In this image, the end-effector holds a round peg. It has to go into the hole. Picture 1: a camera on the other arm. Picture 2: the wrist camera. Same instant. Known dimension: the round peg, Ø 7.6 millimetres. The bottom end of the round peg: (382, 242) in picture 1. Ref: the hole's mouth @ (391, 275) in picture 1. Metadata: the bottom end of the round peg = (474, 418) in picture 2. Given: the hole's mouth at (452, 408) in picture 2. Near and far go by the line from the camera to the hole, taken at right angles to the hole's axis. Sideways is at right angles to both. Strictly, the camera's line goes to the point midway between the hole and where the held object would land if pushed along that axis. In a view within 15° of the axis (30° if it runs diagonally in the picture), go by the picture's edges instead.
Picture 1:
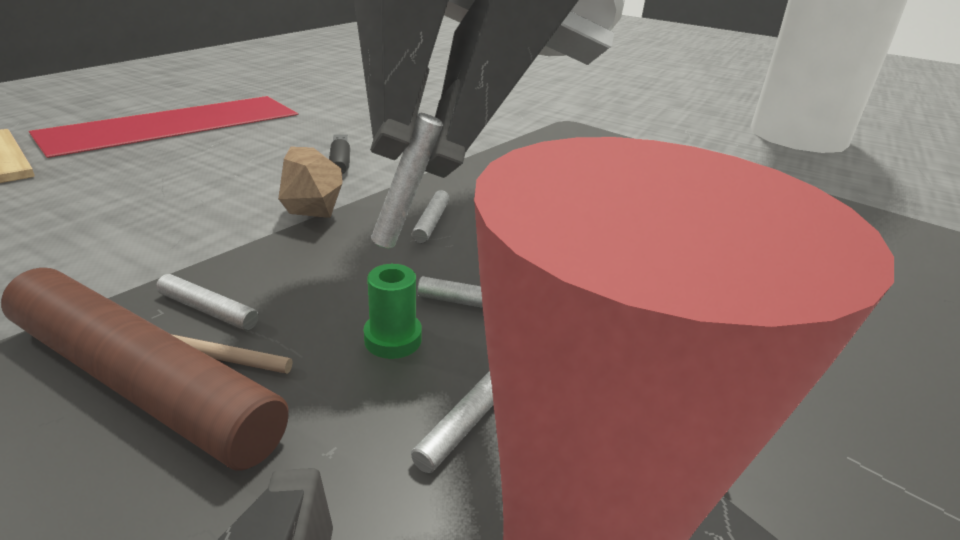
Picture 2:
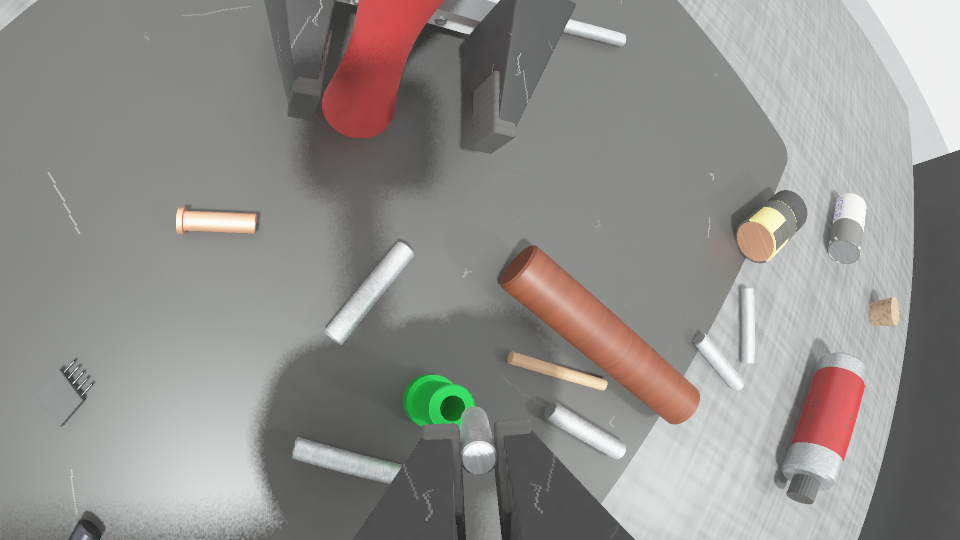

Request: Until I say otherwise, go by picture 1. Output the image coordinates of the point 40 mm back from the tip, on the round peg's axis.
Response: (430, 120)
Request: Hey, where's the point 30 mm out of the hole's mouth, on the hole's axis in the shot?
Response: (390, 187)
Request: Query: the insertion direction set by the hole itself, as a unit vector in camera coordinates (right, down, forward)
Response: [-0.07, 0.84, 0.53]
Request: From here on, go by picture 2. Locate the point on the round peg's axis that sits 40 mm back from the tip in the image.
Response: (478, 458)
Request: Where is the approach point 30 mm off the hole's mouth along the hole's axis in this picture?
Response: (492, 421)
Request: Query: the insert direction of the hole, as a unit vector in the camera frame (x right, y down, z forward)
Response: [-0.38, 0.16, 0.91]
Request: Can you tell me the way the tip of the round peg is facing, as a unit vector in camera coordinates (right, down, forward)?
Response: [-0.04, 0.10, 0.99]
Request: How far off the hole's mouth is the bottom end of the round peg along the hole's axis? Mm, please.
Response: 10.8 mm
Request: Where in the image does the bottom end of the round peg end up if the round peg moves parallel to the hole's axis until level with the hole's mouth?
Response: (461, 414)
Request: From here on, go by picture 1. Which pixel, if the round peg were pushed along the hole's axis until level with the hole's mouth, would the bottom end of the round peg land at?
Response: (383, 272)
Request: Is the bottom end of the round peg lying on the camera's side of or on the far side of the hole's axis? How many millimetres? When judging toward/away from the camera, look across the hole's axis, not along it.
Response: far side, 2.2 mm
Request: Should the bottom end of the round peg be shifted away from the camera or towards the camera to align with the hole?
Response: towards
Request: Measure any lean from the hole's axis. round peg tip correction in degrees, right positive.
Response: 20.3
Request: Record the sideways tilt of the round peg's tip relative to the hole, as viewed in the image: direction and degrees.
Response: Left, 20.3°
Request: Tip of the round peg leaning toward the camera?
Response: Yes
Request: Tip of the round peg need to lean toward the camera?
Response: No
